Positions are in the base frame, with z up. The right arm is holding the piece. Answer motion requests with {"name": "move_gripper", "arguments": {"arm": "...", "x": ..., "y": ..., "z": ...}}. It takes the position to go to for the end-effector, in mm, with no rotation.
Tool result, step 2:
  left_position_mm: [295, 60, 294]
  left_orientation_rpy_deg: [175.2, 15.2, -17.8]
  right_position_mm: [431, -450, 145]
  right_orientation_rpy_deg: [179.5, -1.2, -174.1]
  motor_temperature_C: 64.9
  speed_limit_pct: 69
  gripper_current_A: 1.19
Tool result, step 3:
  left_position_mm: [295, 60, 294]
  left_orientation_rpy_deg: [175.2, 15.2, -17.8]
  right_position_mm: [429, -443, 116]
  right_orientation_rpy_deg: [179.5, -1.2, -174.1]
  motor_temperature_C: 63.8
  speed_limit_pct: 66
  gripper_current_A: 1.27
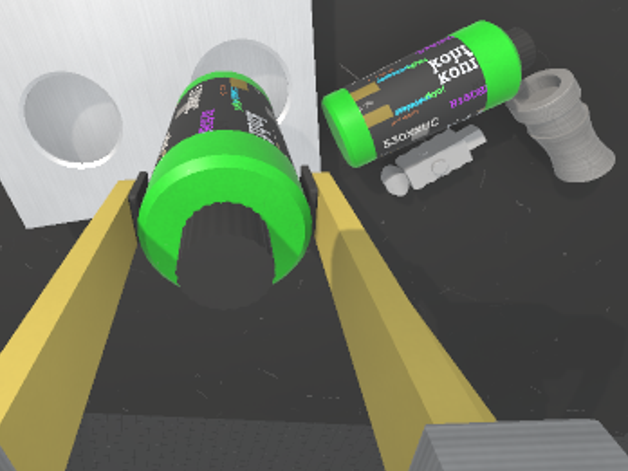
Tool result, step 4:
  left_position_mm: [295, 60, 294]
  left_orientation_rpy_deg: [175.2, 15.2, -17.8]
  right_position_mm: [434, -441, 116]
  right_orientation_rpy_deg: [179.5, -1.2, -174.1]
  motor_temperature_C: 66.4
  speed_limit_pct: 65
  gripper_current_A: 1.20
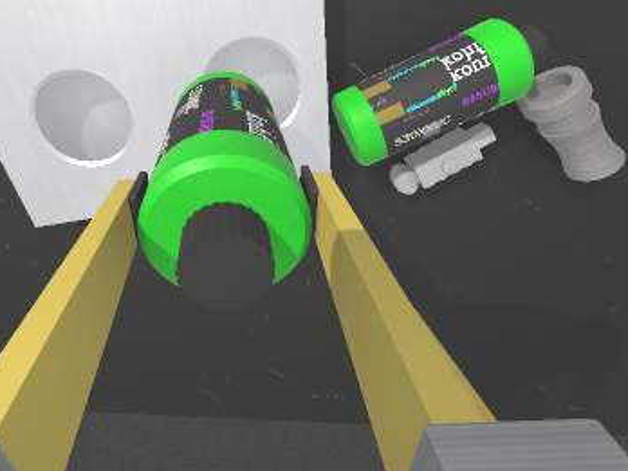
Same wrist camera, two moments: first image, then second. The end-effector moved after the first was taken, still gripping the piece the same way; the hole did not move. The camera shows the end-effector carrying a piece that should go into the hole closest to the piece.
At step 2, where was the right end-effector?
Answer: [431, -450, 145]
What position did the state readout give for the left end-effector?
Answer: [295, 60, 294]
